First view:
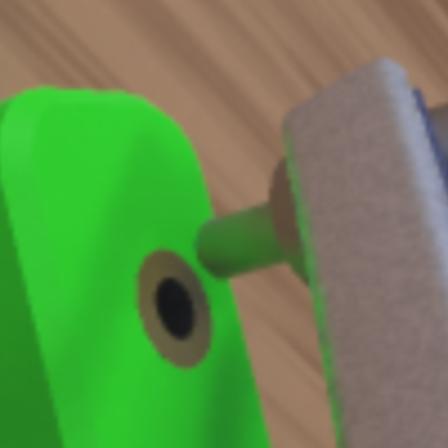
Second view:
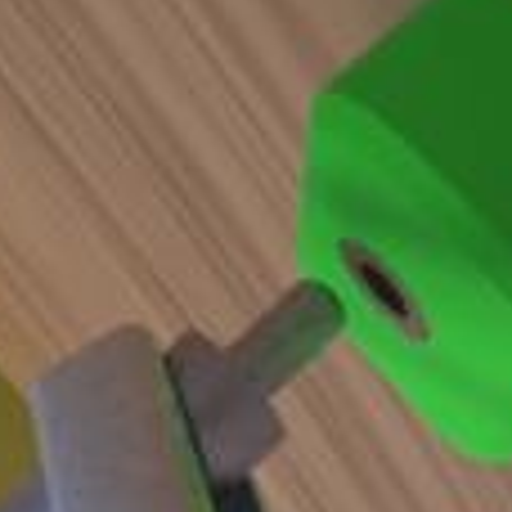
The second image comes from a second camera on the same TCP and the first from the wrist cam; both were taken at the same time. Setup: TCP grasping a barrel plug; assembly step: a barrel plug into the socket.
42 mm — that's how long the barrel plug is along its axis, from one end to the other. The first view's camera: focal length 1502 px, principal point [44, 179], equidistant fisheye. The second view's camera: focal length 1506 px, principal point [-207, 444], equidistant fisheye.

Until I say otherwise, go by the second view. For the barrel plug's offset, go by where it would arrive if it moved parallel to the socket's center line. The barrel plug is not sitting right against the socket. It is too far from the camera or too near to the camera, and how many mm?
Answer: Too far from the camera, by 4.8 mm.

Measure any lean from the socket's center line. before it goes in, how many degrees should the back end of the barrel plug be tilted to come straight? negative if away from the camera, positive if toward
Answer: -2°

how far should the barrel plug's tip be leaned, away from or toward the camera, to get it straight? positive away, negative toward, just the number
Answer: -2°

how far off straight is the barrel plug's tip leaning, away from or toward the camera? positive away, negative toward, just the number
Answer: +2°

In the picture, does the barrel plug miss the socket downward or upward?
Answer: It misses upward in the picture.

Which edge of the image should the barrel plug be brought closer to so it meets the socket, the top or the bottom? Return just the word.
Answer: bottom
